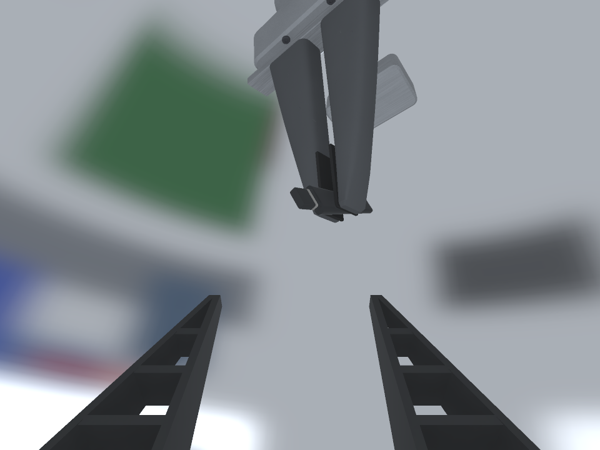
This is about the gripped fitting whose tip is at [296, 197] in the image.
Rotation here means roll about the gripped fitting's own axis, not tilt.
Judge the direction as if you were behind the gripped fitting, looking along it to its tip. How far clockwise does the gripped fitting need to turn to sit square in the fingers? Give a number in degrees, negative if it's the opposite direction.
-18
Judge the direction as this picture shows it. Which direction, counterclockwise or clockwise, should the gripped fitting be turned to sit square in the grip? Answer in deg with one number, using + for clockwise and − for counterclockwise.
18
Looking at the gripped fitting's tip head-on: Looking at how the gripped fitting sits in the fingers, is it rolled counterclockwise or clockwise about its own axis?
counterclockwise
